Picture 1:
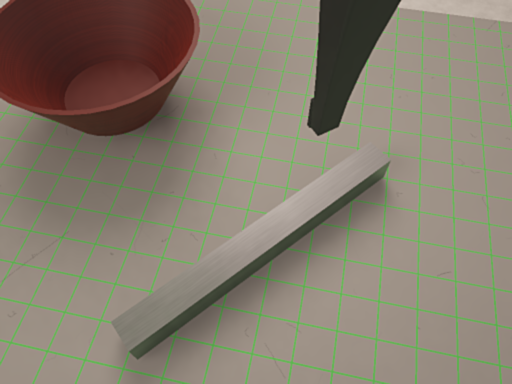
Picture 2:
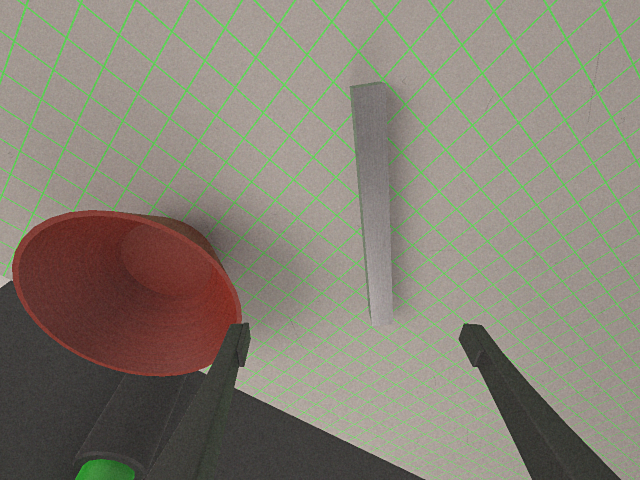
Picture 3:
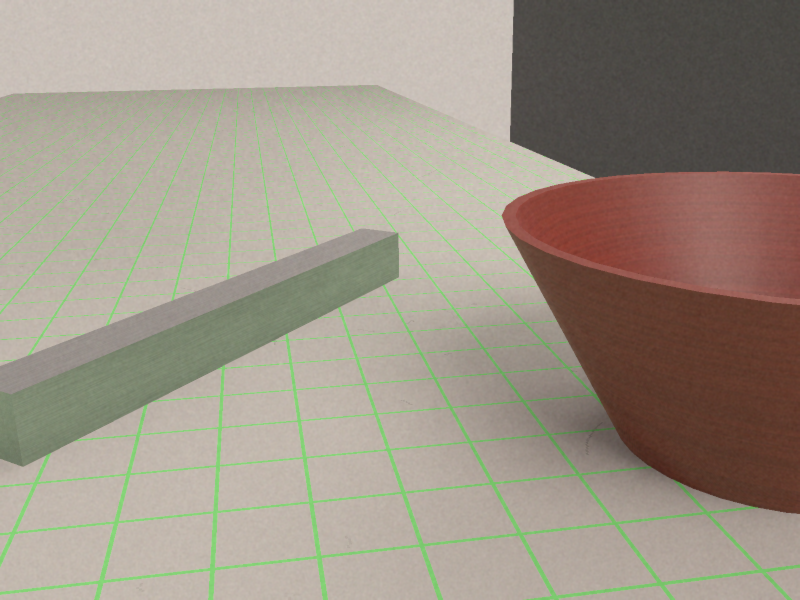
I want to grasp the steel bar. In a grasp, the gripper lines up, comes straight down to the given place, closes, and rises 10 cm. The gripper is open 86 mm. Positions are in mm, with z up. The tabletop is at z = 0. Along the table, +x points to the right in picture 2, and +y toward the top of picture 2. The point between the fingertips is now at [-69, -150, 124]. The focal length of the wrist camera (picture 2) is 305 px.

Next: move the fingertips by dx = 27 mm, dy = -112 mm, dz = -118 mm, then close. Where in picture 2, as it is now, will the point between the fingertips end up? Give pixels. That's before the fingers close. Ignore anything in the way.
[363, 319]

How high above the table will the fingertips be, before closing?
7 mm

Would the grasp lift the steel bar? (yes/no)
no

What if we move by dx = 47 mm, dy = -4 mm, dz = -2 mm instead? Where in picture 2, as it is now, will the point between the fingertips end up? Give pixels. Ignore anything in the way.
[466, 333]

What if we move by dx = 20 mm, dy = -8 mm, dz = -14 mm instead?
[393, 319]

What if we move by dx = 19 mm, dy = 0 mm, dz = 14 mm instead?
[411, 358]

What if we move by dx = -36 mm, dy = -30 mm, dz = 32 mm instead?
[261, 458]
